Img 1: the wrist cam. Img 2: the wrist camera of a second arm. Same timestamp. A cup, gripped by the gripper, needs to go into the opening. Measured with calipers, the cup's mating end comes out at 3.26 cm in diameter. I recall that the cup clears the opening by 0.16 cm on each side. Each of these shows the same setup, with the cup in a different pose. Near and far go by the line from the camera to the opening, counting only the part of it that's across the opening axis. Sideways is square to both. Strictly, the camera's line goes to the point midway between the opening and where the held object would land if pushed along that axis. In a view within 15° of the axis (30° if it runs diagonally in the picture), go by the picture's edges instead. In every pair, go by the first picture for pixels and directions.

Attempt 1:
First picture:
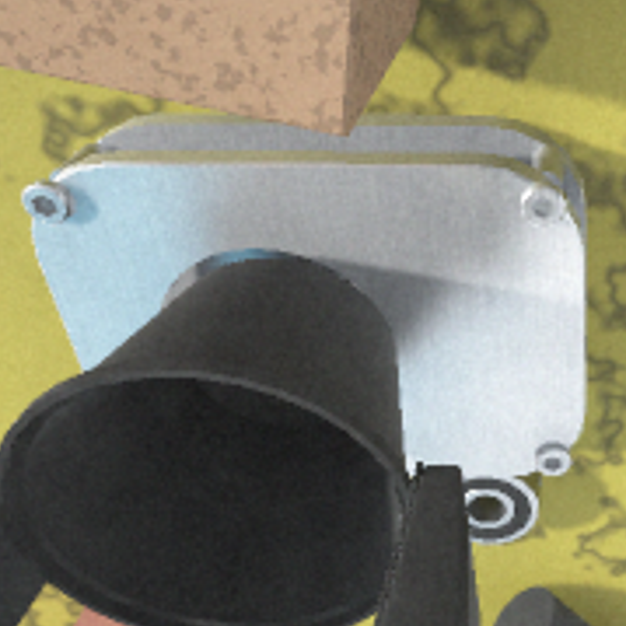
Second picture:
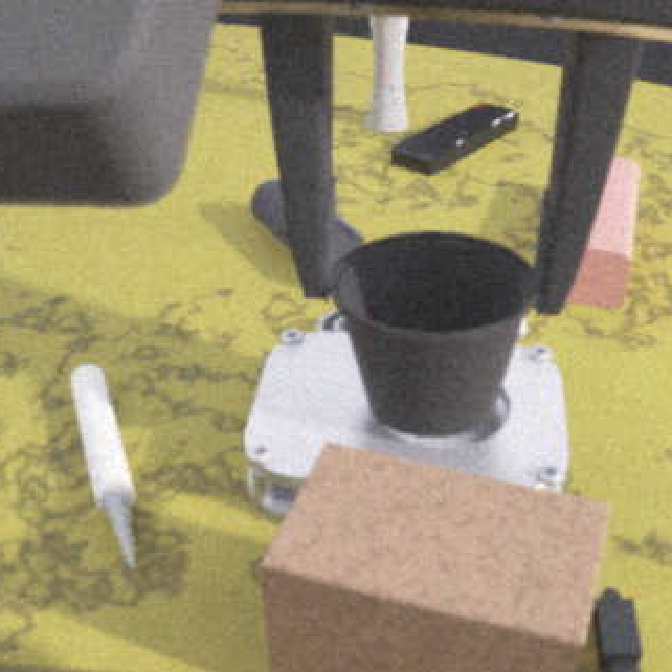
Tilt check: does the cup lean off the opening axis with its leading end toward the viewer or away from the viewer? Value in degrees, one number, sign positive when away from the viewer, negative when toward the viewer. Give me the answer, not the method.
0
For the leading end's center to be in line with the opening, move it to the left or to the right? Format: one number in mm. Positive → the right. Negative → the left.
-1.1
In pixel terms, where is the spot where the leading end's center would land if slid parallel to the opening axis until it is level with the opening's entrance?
(292, 338)

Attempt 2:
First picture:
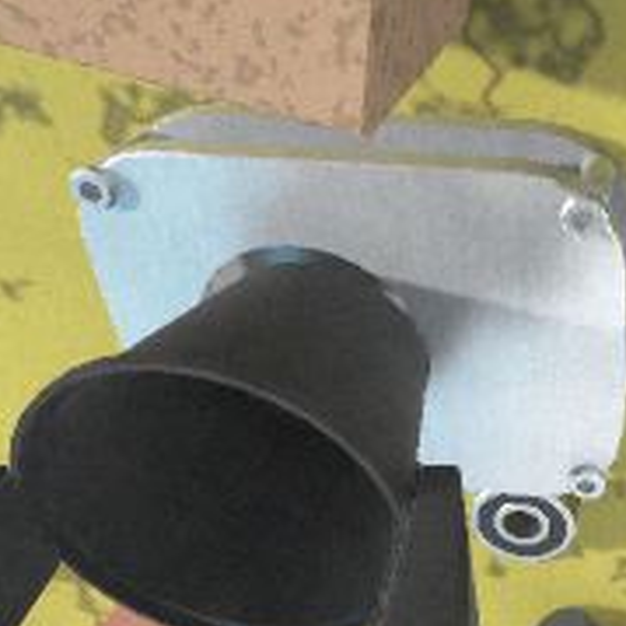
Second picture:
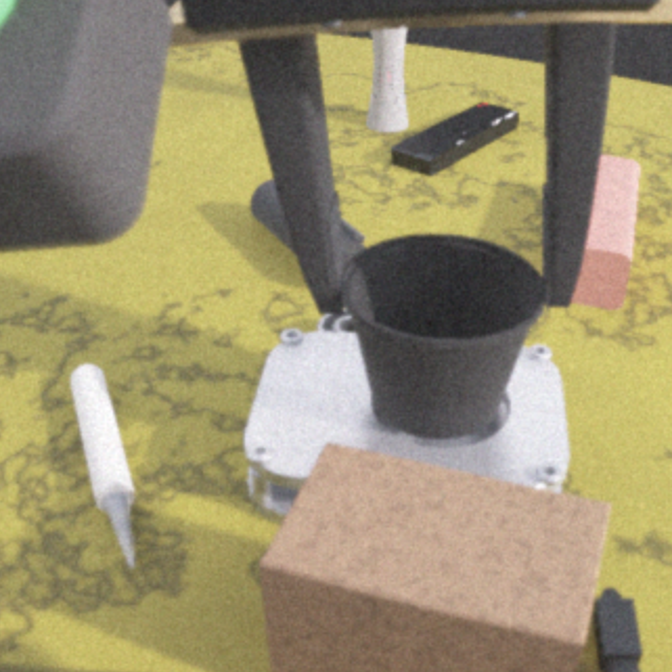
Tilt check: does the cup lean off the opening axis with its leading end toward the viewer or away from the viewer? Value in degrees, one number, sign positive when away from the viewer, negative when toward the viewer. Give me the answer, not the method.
0
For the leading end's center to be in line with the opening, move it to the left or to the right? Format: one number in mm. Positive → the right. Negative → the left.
-1.5
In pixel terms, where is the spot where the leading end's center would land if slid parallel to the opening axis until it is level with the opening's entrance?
(323, 351)

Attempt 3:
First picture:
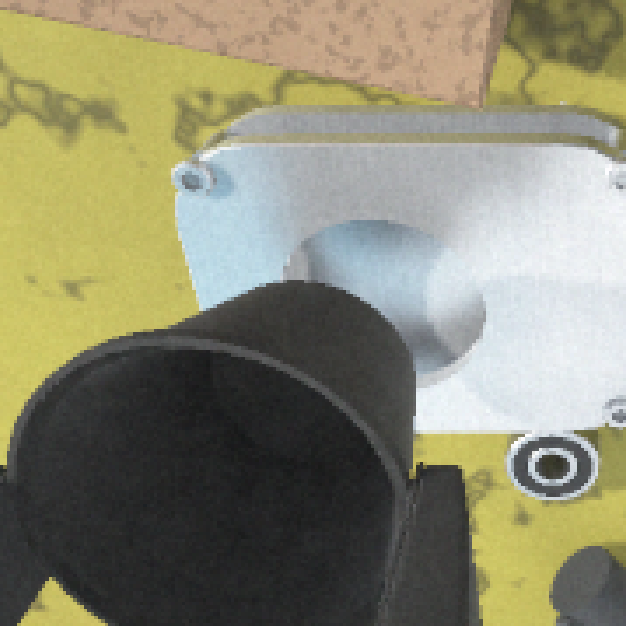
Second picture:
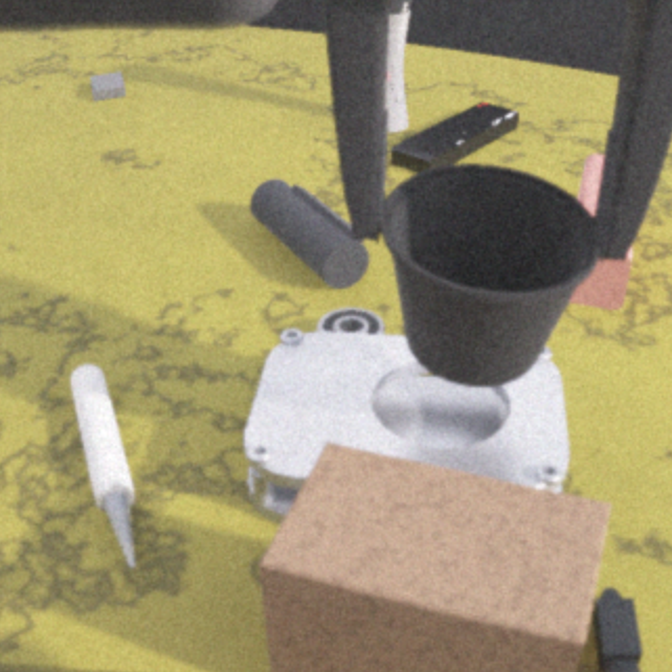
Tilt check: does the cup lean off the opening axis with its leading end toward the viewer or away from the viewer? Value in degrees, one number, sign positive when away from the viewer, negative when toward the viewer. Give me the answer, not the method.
6
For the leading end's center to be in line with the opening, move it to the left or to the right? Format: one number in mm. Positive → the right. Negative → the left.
6.5
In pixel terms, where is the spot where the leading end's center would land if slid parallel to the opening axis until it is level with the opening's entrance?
(343, 305)
